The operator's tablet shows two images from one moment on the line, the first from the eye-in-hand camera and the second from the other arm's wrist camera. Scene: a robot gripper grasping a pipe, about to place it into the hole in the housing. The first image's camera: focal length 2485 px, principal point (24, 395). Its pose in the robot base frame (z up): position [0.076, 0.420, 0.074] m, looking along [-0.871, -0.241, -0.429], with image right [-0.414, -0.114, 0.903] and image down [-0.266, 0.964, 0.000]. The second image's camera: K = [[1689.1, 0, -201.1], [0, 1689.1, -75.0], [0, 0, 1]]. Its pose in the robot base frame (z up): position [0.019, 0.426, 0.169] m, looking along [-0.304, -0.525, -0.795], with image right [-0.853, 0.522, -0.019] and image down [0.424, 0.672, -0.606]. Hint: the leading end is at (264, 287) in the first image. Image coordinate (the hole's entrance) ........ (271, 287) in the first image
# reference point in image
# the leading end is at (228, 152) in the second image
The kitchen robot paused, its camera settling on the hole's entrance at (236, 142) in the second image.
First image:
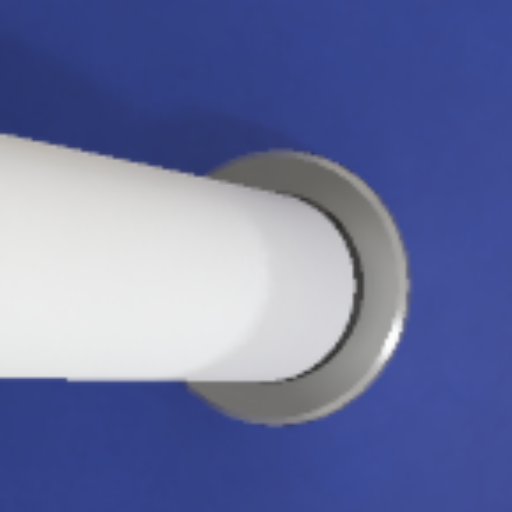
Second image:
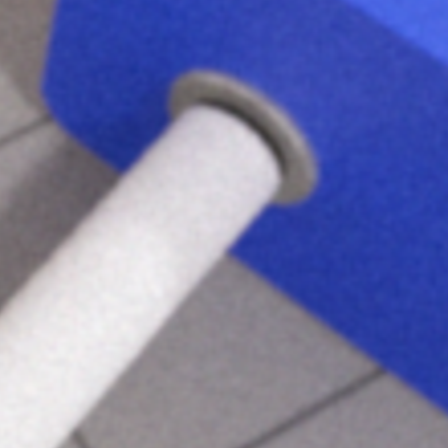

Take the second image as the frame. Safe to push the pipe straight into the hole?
Yes. It's lined up and straight, so guide it straight in.
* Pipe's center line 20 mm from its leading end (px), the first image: (134, 272)
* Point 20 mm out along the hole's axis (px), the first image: (144, 272)
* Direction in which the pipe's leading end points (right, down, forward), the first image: [0.43, 0.00, 0.90]
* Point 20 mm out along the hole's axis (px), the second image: (114, 280)
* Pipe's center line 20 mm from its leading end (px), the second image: (105, 291)
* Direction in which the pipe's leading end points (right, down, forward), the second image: [0.68, -0.59, 0.43]
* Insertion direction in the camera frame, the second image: [0.68, -0.59, 0.43]
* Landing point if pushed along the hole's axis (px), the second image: (237, 142)
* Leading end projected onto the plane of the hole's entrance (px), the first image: (273, 288)
